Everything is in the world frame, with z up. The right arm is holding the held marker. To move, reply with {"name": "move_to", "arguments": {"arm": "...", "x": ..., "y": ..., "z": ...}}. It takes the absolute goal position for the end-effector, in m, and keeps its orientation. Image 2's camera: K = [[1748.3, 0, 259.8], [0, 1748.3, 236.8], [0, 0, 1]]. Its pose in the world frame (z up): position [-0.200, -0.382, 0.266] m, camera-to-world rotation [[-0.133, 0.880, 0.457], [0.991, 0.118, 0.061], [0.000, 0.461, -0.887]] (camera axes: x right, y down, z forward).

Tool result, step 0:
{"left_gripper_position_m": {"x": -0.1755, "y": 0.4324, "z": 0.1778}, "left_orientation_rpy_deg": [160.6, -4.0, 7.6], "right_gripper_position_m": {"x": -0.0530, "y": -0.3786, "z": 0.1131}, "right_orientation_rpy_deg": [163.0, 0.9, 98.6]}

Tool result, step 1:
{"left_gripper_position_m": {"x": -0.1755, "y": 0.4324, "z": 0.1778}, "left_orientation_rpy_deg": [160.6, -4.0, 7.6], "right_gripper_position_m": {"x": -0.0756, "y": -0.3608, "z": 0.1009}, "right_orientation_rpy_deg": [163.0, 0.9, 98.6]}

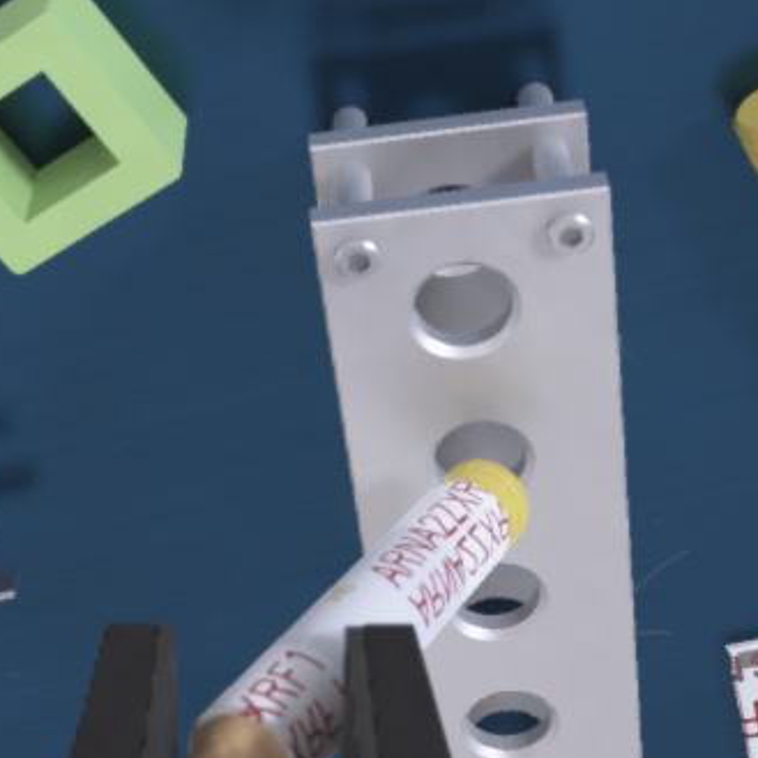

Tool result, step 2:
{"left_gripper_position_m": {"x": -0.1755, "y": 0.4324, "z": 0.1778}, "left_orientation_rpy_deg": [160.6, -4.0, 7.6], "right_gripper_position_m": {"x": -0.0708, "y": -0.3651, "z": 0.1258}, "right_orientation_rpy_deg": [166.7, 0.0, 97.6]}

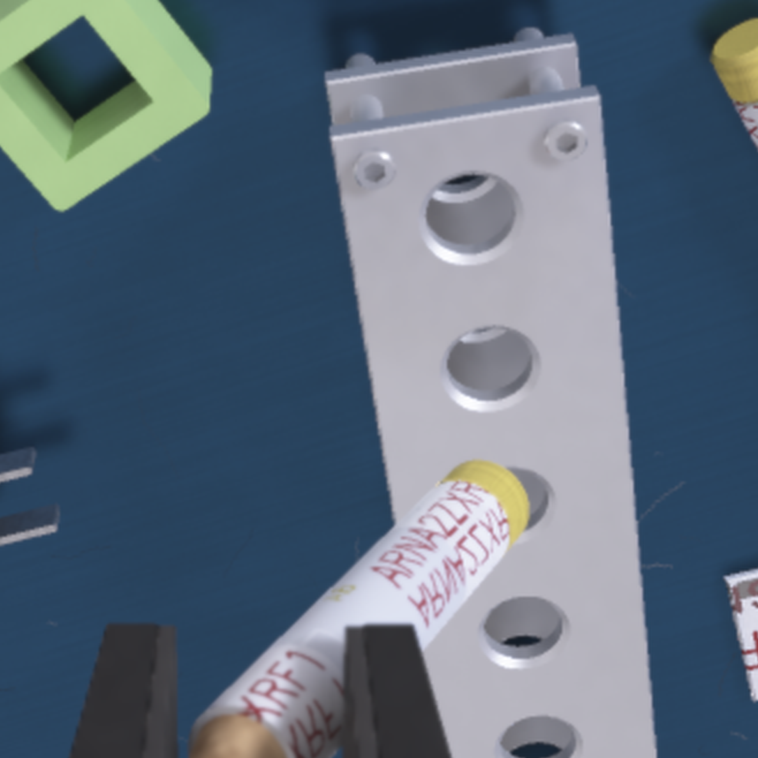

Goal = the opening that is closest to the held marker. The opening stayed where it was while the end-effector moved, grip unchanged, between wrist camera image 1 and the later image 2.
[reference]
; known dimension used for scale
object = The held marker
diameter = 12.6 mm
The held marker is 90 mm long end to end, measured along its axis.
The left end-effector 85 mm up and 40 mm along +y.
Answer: {"name": "move_to", "arguments": {"arm": "left", "x": -0.1755, "y": 0.4724, "z": 0.2628}}
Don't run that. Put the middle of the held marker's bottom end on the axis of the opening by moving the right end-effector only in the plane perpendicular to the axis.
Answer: {"name": "move_to", "arguments": {"arm": "right", "x": -0.0713, "y": -0.3607, "z": 0.1258}}
